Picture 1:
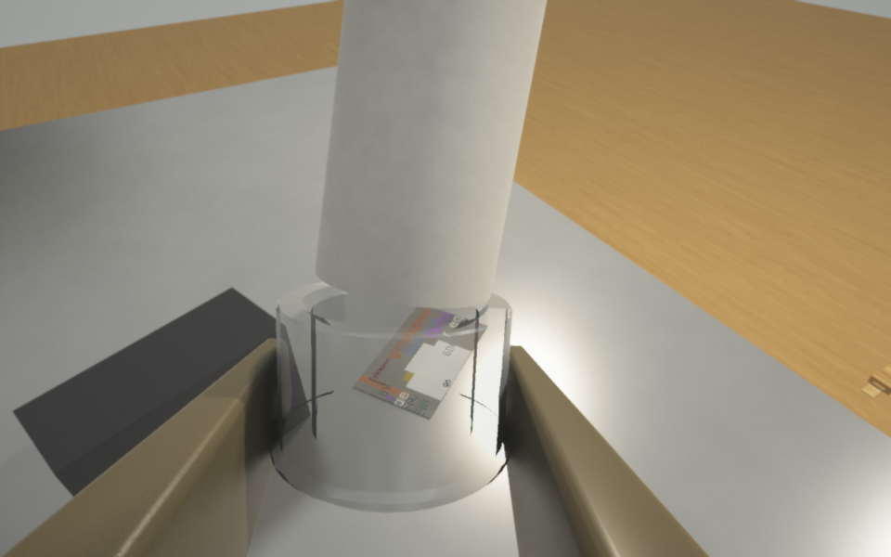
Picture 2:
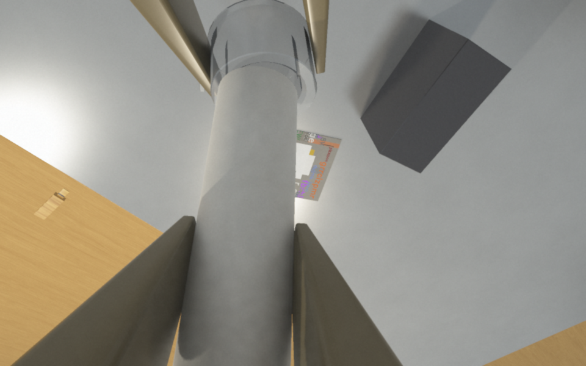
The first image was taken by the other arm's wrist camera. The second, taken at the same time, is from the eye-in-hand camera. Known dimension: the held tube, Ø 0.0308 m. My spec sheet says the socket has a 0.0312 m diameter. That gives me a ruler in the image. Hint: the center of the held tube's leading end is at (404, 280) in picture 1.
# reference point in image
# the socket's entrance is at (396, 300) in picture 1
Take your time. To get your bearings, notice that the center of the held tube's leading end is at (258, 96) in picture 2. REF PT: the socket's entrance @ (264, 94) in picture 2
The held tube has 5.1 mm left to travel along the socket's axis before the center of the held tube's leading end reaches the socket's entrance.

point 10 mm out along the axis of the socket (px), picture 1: (397, 247)
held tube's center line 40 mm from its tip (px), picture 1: (440, 38)
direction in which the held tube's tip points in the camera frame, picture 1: [-0.16, 0.96, 0.23]
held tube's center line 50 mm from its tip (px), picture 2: (247, 214)
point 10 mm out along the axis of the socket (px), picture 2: (266, 113)
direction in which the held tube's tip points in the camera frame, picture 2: [0.03, -0.88, 0.47]
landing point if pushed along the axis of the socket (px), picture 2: (257, 86)
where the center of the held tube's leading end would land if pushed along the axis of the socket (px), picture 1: (403, 308)
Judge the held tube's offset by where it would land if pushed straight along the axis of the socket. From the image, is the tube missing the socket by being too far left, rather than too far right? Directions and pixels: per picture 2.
Yes
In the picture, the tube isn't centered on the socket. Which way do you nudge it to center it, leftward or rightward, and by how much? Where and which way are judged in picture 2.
Rightward, 2.6 mm
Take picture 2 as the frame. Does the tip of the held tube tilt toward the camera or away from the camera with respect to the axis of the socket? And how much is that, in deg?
away, 0.4°
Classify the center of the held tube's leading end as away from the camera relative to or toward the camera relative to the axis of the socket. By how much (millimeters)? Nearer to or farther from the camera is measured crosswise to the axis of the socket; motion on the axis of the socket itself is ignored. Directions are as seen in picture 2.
toward, 4.9 mm
